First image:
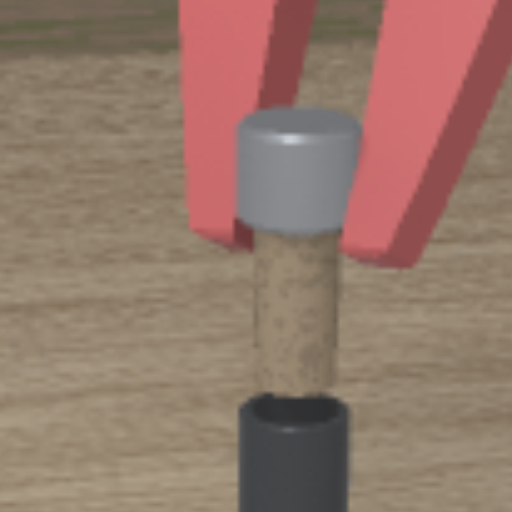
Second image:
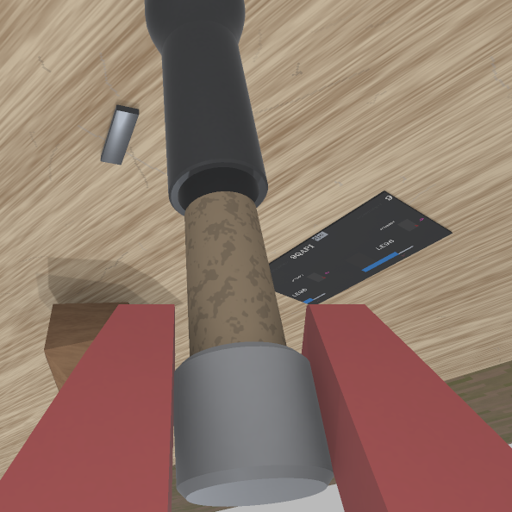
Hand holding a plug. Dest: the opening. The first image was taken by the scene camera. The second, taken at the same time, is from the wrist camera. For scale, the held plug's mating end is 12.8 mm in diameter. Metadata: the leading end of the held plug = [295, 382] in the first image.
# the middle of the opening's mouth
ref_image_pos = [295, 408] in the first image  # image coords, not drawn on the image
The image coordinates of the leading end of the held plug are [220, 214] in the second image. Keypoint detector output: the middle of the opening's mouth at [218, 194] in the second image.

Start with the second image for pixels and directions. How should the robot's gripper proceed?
It's lined up and straight, so guide it straight in.
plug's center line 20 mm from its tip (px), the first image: [297, 252]
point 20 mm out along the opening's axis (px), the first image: [297, 279]
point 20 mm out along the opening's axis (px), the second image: [232, 303]
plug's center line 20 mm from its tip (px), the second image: [235, 330]
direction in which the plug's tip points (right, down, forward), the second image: [-0.06, -0.76, 0.65]
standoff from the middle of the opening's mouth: 4.1 mm
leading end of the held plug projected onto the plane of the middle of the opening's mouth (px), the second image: [218, 194]
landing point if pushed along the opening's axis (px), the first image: [294, 408]
